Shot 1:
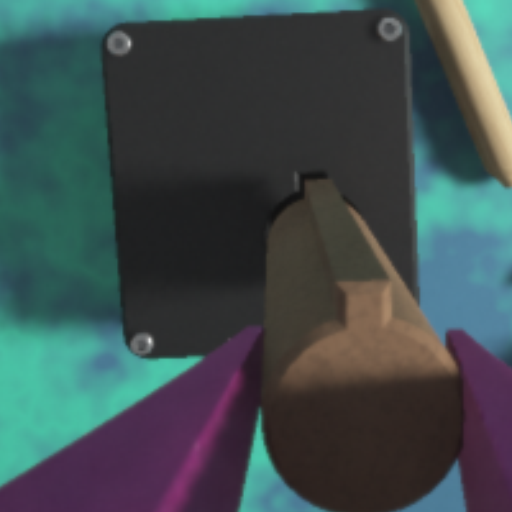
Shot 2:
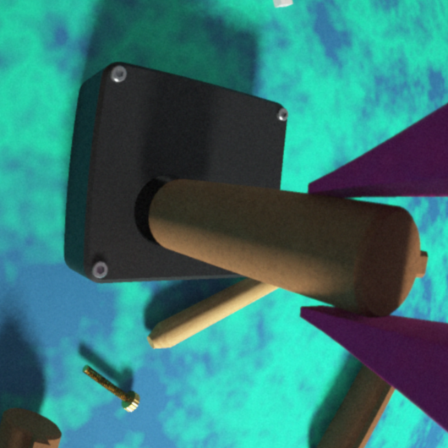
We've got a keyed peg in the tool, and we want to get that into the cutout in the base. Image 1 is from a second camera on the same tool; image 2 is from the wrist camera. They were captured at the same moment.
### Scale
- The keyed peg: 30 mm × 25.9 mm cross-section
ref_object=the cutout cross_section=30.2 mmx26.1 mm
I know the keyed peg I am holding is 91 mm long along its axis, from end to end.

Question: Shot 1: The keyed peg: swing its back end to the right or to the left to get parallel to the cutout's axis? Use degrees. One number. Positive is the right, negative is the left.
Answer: -3

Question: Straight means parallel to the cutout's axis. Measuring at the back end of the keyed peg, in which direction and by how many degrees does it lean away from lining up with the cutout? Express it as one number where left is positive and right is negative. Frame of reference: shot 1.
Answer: -3°

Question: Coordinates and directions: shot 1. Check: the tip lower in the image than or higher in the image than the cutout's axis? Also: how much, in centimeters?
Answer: 0.0 cm

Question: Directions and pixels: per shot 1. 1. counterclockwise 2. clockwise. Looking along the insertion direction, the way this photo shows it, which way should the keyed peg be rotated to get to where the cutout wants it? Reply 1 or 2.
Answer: 1

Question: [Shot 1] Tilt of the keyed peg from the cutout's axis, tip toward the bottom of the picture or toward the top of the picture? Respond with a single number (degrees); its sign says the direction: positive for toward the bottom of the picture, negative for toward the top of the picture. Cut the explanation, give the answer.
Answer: 2

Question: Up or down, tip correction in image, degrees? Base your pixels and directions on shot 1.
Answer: Up 2°
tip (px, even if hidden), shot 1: (318, 246)
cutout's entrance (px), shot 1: (314, 238)
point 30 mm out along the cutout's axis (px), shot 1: (313, 271)
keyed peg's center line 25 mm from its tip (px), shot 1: (326, 274)
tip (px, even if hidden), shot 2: (178, 214)
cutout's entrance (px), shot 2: (166, 210)
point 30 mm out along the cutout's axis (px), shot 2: (208, 213)
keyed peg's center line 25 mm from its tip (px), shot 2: (217, 223)
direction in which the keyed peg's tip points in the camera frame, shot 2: [-0.75, -0.21, 0.63]
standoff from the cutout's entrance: 1.0 cm
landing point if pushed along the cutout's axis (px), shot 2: (166, 213)
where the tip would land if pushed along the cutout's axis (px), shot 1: (318, 237)

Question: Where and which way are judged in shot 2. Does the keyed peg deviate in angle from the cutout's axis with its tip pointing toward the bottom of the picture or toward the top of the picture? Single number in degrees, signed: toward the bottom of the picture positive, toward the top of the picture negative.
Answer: -3

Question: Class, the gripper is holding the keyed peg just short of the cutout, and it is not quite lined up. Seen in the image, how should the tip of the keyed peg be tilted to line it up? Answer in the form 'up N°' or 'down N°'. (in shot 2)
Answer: down 3°
